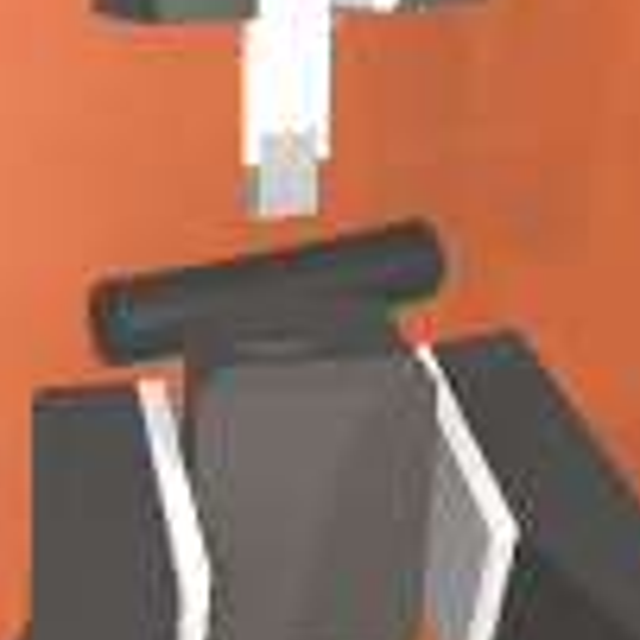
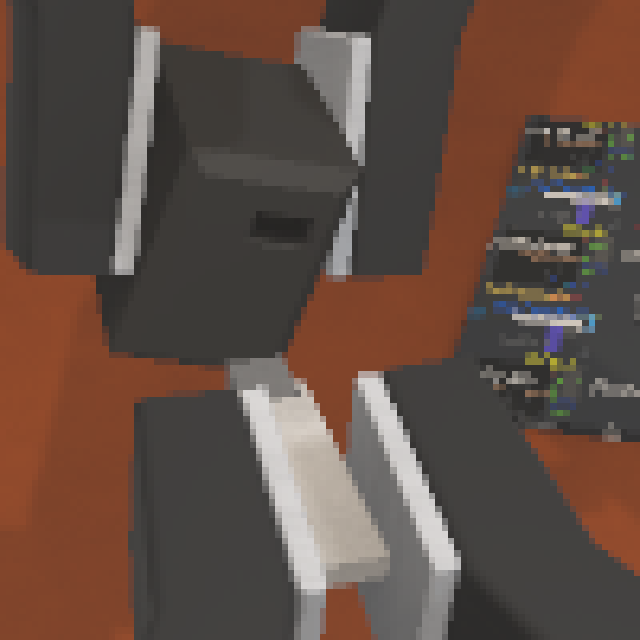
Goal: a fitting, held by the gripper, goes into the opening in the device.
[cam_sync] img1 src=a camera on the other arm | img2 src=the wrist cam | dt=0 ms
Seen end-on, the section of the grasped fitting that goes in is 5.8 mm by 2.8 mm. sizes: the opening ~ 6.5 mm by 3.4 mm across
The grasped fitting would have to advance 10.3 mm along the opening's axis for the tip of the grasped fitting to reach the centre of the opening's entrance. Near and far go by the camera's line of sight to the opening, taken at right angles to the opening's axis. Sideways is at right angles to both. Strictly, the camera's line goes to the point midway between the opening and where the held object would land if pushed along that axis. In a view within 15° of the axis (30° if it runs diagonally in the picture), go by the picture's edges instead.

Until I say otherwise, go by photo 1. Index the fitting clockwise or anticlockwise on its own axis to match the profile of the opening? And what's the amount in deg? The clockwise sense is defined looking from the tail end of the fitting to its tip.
Hard to tell from this view: somewhere between 37 deg clockwise and 6 deg clockwise. A closer look or another angle would help.

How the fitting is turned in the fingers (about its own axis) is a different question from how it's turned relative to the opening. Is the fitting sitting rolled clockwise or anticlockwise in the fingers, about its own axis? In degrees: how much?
Hard to tell from this view: probably between 11 deg clockwise and 20 deg anticlockwise. I'd look again from closer, or from another side.

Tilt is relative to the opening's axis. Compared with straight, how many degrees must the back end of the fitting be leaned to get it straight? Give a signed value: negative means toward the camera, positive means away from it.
+6°

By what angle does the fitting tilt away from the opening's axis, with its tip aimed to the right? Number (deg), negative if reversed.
0

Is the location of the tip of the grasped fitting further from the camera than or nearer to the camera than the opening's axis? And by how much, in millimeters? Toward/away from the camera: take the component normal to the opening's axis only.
further, 12 mm
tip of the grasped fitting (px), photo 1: (281, 212)
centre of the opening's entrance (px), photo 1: (279, 347)
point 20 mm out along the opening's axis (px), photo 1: (285, 130)
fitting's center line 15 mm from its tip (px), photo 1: (284, 60)
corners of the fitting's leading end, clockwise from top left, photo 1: (247, 212), (304, 205), (316, 212), (257, 220)
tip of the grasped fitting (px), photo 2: (254, 369)
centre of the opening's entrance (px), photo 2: (281, 231)
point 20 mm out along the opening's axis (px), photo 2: (321, 333)
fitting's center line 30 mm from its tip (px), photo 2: (324, 526)
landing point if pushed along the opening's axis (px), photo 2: (237, 316)
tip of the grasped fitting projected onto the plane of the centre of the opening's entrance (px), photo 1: (278, 316)

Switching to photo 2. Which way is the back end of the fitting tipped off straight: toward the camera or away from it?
The back end is tipped toward the camera.

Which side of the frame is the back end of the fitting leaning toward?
Right
